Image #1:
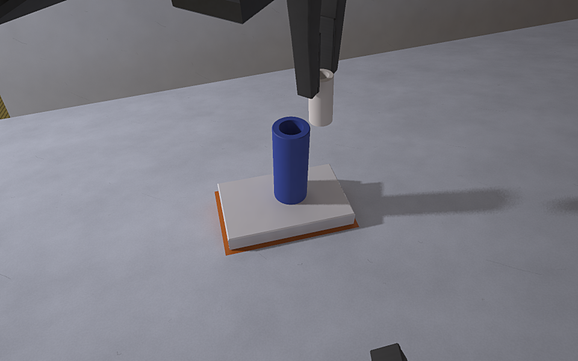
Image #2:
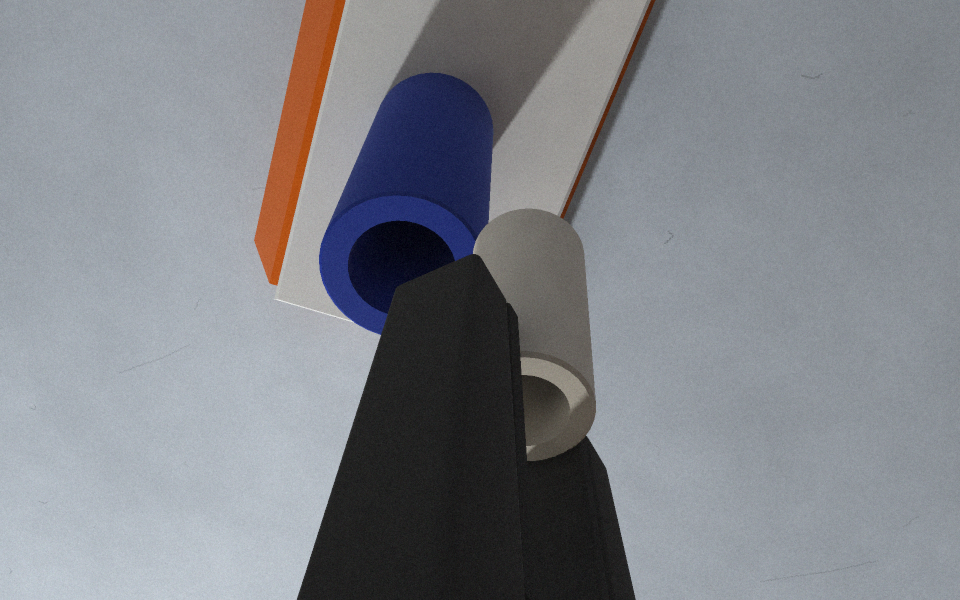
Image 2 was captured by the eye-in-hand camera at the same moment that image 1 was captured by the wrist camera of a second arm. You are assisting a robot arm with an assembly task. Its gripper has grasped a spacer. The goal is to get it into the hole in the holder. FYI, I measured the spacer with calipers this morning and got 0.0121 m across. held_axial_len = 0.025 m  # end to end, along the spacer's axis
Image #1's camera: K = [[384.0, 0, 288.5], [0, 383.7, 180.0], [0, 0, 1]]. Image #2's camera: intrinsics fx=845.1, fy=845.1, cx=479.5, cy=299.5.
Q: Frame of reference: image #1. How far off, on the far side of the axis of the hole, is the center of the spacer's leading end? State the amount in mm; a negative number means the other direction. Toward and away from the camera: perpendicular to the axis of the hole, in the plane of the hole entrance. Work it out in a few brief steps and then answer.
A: Image #1: tip at (320, 119), hole at (291, 127)
Image #2: tip at (528, 258), hole at (402, 270)
Let g be the gap along the axis, d the offset away from image #1's camera, and s the offset to the right in image #1
s ≈ 15.4 mm
In image #1 it looks 4.0 mm out along the axis: 0.8 g + 0.6 d - 0.03 s = 4.0
In image #2 it looks 13.0 mm across the axis (right is positive): -0.93 d + 0.38 s = 13.0
Solving: g = 11.3 mm, d = -7.7 mm
So: -7.7
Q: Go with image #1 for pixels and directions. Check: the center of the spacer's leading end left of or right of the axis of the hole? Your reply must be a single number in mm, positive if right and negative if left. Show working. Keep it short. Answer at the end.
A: Tip at (320, 119), hole at (291, 127)
Gap along the axis ≈ 11.3 mm
Pushed straight in, it lands at (319, 137)
Its miss has a component of 28.7 px right
Scale that way ≈ 1.86 px/mm
Offset = 28.7 / 1.86 = 15.4 mm
So: 15.4
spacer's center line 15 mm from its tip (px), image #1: (320, 94)
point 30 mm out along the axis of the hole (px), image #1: (291, 78)
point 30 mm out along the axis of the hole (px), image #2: (366, 421)
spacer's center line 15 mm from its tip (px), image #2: (525, 339)
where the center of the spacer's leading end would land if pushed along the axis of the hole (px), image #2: (526, 214)
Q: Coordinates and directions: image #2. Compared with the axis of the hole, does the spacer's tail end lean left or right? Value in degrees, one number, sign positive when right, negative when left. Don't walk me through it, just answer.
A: -2
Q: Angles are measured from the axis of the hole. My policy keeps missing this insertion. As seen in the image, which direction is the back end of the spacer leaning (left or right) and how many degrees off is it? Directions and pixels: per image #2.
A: Left, 2 degrees
